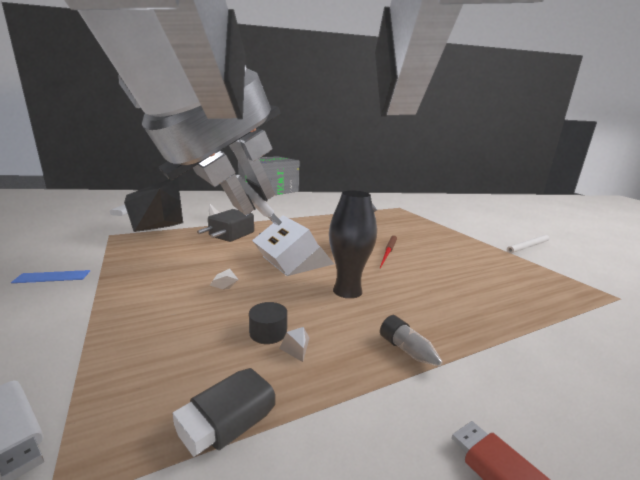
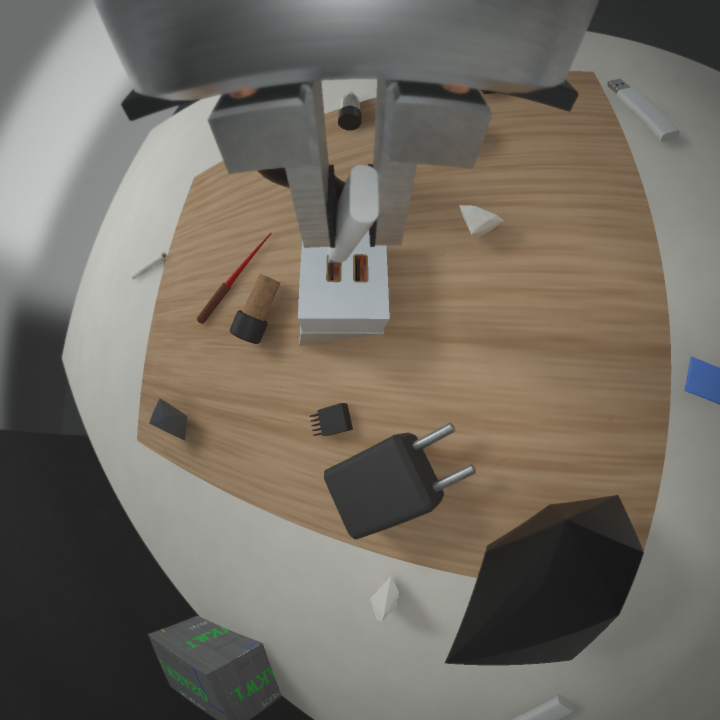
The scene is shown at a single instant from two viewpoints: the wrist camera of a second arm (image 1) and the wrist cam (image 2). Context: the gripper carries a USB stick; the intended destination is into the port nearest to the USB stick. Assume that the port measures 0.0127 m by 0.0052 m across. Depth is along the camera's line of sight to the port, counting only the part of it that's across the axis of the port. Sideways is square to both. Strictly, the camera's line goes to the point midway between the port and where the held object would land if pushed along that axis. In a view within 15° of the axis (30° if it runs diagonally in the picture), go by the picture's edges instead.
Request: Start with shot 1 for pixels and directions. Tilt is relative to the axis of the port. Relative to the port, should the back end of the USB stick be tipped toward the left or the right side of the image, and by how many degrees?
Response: Toward the right side, 11 degrees
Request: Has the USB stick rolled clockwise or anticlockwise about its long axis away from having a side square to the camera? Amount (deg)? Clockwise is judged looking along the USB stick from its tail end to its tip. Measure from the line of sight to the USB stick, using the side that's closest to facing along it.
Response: Unclear from this view: probably between 15° clockwise and 19° anticlockwise. I'd look again from closer, or from another side.
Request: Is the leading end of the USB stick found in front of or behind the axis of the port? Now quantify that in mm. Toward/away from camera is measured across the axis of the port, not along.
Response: 2.5 mm in front
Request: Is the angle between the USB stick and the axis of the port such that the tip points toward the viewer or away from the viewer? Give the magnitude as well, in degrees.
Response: 10° toward
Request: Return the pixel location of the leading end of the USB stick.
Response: (278, 223)
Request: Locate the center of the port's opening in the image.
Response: (283, 232)
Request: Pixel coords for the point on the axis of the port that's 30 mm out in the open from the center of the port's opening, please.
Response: (267, 207)
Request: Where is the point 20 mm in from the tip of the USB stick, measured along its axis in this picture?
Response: (262, 207)
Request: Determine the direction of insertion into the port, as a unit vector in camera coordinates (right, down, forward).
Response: [0.40, 0.70, 0.59]
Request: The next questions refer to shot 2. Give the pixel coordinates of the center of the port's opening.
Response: (334, 267)
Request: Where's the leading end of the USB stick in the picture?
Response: (334, 249)
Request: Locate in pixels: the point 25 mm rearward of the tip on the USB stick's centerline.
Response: (344, 228)
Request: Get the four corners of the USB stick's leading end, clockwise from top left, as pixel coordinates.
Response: (329, 235), (339, 236), (339, 263), (328, 262)
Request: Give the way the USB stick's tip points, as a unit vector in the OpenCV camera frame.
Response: [-0.22, -0.05, 0.97]
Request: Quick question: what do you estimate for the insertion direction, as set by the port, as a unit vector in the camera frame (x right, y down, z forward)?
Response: [-0.08, 0.18, 0.98]
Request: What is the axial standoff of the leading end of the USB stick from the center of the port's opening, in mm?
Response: 12.2
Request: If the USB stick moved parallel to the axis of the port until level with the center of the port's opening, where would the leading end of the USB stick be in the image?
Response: (334, 262)
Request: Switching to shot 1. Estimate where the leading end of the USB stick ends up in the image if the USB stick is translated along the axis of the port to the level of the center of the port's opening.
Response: (284, 233)
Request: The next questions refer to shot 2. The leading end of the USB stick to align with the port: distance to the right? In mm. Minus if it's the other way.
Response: 0.0
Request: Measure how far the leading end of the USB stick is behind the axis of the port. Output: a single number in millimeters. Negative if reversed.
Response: 2.6
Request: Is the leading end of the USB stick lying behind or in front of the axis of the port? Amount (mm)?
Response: 2.6 mm behind
